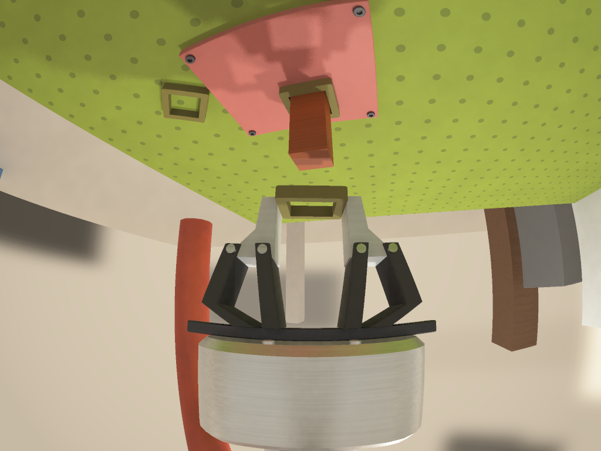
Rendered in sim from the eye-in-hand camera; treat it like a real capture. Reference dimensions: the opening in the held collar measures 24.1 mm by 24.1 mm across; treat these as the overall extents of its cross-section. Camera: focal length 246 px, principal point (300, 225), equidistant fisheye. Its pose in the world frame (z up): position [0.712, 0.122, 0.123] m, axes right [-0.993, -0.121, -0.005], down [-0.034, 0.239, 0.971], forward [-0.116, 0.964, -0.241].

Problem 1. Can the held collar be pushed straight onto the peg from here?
No. Twist the held collar 14° counterclockwise, as seen from its tail end. Shift the held collar 3.6 mm to the far side. Then push it straight on.
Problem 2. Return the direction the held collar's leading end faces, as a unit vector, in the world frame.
[-0.02, 0.01, -1.00]
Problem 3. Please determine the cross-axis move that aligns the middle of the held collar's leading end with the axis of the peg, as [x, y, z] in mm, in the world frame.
[-1.2, 3.5, 0.0]
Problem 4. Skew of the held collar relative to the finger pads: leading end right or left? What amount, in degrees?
Right, 1°
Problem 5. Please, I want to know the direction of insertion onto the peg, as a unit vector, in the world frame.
[0.00, 0.00, -1.00]
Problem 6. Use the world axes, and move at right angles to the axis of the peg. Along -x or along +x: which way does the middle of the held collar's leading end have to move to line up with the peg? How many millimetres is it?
-x, 1.2 mm
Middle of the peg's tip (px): (312, 160)
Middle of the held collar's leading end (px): (311, 198)
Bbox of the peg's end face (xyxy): [288, 148, 333, 170]
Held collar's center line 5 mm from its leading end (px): (311, 207)
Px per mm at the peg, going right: 1.7
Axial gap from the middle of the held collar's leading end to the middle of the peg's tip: 24.9 mm
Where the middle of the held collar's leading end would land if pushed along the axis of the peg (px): (311, 157)
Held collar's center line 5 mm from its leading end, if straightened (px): (311, 207)
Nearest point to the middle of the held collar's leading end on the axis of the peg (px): (312, 200)
